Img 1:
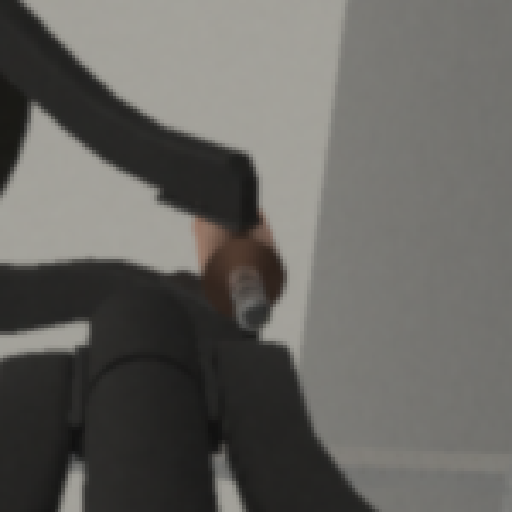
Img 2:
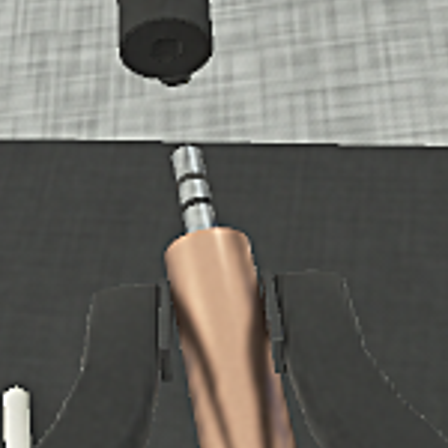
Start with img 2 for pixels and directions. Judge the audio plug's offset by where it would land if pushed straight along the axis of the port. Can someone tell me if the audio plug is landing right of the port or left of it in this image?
It's landing right of it.

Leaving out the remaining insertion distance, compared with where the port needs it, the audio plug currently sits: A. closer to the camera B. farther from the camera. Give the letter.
B

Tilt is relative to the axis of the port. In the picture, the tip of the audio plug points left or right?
left
